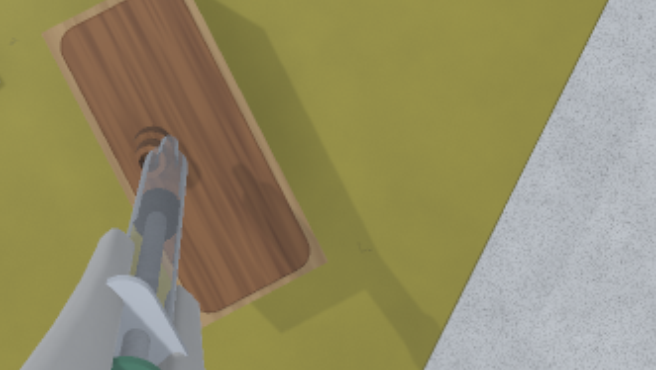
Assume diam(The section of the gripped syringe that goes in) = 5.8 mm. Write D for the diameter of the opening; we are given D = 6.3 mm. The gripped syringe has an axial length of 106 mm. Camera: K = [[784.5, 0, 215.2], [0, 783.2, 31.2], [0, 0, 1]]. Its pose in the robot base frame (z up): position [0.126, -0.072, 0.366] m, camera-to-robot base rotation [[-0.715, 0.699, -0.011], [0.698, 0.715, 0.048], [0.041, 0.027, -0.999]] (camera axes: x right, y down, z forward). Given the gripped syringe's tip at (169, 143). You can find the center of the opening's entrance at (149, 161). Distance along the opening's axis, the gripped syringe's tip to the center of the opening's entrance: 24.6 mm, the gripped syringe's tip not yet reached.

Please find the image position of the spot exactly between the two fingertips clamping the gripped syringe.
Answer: (150, 270)

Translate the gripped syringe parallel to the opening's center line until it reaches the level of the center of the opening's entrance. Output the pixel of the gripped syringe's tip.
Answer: (171, 129)

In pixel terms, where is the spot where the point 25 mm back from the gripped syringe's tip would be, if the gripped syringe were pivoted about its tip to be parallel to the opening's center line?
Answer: (167, 161)

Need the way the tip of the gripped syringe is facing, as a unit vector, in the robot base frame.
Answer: [-0.15, -0.10, -0.98]

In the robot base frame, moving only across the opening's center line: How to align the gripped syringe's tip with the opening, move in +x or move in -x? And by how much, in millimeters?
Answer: 11 mm +x

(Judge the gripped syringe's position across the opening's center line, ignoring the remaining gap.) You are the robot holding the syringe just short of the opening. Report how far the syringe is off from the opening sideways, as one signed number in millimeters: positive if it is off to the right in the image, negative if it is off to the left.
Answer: +7 mm

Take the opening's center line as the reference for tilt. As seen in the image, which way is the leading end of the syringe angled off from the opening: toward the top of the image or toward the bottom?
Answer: top

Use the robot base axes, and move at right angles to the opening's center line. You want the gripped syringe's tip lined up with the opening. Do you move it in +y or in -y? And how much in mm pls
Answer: 2 mm +y

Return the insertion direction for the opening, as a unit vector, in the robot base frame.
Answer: [0.00, 0.00, -1.00]

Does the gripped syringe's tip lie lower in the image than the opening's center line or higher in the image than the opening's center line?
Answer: Higher

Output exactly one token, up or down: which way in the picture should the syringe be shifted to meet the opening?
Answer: down

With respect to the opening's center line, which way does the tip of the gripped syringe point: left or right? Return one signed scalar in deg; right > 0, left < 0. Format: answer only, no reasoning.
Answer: 2

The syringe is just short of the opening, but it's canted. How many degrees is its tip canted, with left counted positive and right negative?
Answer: -2°
